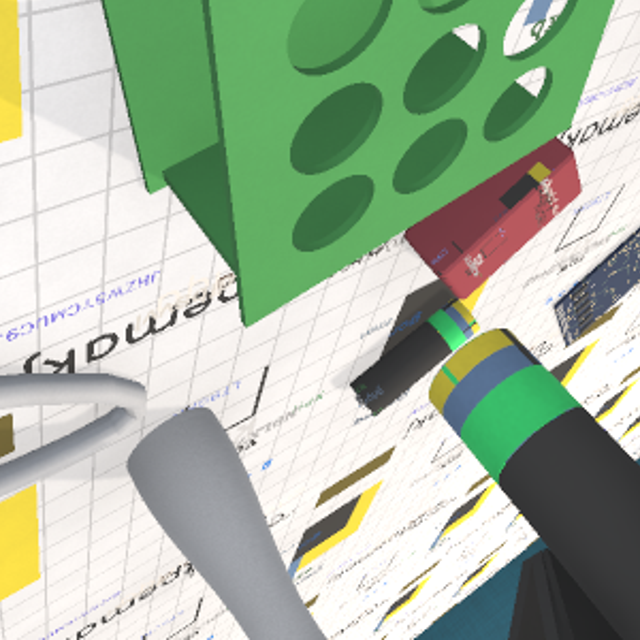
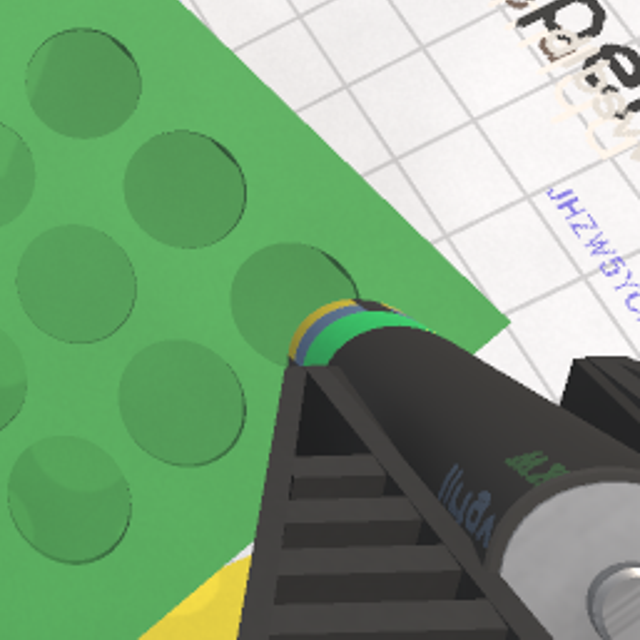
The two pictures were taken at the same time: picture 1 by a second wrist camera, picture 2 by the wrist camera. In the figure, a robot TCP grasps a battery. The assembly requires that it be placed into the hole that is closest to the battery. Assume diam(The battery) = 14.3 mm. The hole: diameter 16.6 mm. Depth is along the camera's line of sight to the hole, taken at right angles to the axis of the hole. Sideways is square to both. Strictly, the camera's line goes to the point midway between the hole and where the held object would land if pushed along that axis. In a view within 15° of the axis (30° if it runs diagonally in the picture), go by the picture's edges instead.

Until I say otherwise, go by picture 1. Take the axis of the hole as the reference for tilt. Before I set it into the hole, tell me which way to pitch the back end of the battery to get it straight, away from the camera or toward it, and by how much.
Away from the camera by 6.1°
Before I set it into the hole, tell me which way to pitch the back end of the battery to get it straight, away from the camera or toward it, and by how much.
Away from the camera by 6.1°
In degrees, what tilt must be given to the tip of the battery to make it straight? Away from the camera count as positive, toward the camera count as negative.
-6.1°
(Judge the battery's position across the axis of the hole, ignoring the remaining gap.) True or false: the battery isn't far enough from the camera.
True
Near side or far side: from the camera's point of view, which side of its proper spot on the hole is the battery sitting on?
Near side
